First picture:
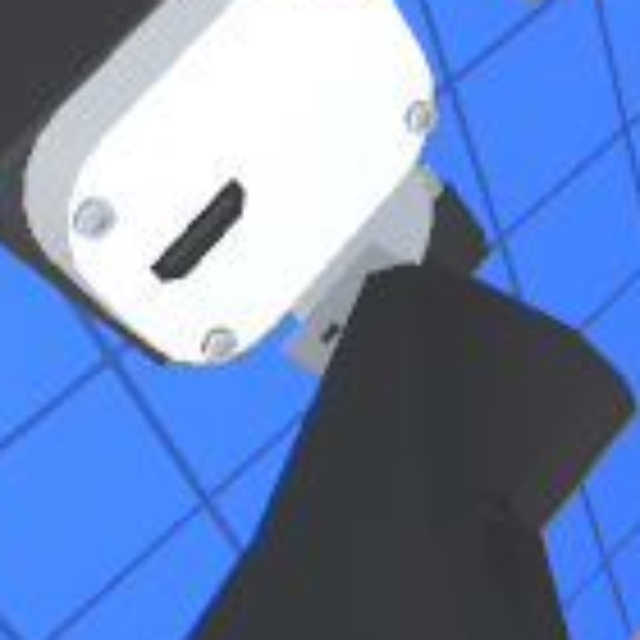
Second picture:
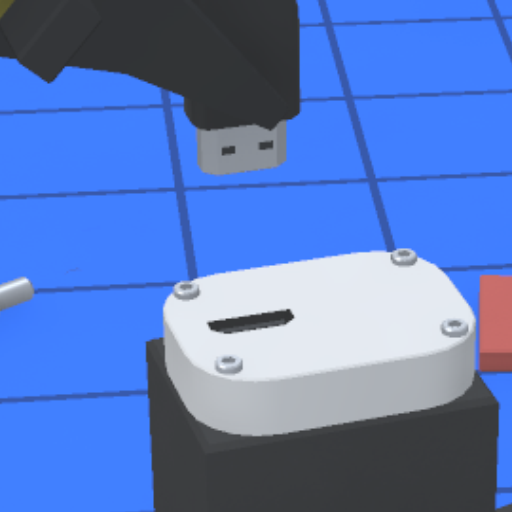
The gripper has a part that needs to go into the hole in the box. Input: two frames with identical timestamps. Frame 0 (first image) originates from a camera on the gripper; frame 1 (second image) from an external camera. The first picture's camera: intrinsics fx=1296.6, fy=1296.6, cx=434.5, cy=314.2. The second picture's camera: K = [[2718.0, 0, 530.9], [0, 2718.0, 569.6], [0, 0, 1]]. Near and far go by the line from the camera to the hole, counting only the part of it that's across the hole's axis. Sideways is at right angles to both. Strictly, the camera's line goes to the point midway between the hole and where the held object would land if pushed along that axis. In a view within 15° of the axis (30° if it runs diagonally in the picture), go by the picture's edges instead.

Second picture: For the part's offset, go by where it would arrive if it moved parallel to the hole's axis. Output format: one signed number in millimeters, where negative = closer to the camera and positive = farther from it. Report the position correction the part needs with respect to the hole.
-3.0
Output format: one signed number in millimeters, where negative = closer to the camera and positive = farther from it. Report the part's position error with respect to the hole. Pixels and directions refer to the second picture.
3.0
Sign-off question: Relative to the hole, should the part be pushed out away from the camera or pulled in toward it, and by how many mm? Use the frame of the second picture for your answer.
In toward the camera, 3.0 mm
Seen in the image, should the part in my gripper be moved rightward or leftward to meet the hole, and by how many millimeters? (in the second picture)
Rightward, 0.7 mm
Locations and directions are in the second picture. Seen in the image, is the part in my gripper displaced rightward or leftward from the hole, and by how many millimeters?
Leftward, 0.7 mm
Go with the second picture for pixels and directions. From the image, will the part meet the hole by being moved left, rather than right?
No
